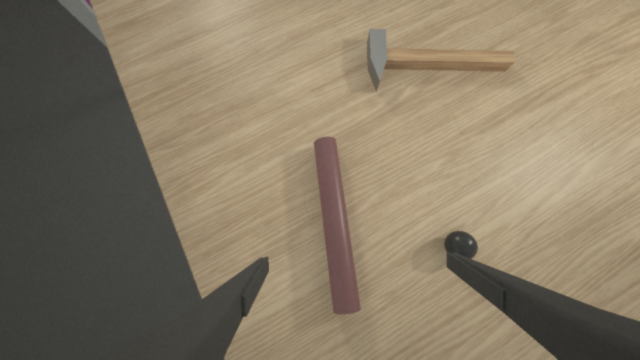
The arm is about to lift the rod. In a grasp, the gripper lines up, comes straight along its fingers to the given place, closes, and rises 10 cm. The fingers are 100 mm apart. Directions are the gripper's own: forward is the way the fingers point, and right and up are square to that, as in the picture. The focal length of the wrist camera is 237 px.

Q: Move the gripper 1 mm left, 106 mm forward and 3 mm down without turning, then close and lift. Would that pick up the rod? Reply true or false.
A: false

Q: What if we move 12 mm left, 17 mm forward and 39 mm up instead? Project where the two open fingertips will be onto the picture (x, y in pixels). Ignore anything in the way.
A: (253, 192) and (412, 188)

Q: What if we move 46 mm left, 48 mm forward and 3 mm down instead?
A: (222, 243) and (352, 239)
